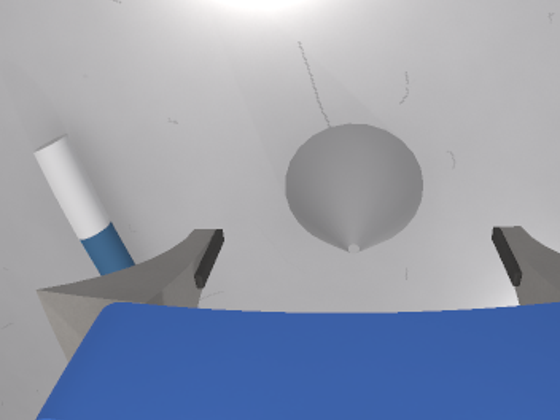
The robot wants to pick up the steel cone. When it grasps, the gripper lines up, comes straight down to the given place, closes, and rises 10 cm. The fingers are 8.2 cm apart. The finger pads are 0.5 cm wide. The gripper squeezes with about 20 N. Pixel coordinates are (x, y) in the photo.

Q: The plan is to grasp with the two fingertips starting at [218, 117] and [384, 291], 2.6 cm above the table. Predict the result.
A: A finger catches its edge, and pushes it aside.
